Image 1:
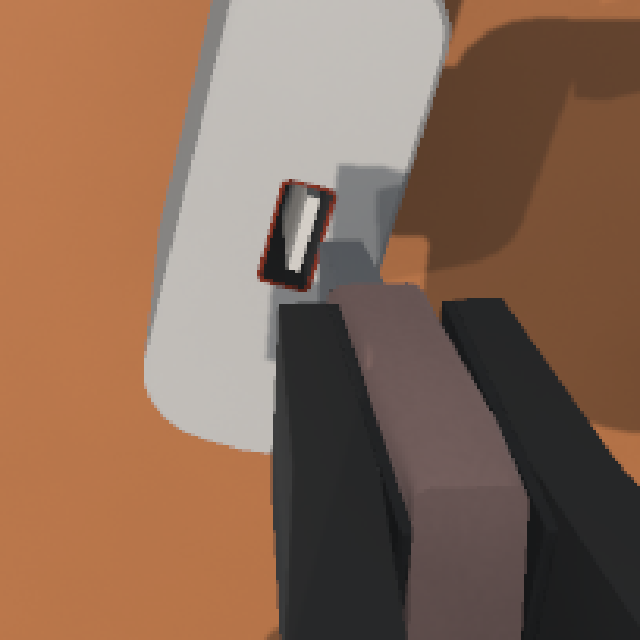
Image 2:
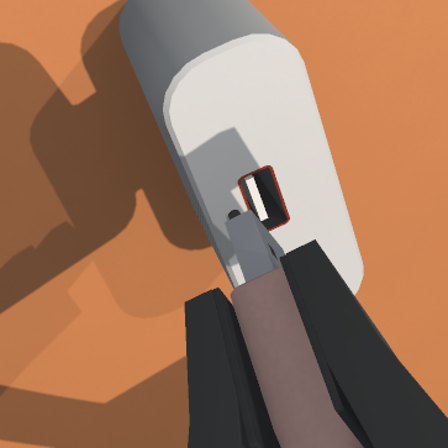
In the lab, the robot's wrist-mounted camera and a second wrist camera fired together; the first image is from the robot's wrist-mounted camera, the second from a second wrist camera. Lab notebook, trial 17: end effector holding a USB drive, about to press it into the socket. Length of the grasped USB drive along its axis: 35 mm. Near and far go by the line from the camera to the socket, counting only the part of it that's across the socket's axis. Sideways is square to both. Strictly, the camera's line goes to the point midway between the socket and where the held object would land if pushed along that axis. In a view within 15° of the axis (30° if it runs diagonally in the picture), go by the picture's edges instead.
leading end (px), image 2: (253, 235)
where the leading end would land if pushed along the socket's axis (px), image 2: (237, 207)
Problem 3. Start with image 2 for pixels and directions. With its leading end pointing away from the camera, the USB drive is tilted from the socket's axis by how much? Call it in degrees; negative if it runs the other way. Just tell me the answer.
-4
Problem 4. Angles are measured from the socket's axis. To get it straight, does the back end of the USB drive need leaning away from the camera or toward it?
Toward the camera
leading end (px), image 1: (339, 291)
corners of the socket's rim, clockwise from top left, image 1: (286, 181), (333, 193), (305, 289), (259, 278)
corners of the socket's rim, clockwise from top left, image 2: (239, 179), (269, 166), (288, 220), (259, 233)
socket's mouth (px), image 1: (296, 236)
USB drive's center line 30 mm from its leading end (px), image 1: (439, 523)
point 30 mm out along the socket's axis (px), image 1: (319, 449)
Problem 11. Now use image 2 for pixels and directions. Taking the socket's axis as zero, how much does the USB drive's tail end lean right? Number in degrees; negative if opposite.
-8
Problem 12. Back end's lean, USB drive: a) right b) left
b
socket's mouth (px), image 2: (264, 200)
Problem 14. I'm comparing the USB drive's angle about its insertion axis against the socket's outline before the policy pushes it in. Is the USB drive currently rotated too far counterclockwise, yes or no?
Yes.
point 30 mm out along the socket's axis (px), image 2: (370, 365)
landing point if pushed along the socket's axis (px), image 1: (333, 254)
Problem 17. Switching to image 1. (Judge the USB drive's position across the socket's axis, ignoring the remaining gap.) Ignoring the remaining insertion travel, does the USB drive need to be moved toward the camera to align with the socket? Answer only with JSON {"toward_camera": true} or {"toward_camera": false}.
{"toward_camera": true}
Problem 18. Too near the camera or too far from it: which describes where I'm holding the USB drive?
Too far from it.
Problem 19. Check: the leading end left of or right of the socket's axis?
right
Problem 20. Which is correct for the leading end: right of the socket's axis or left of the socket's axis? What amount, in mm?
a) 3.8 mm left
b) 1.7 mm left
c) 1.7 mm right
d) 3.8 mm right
d
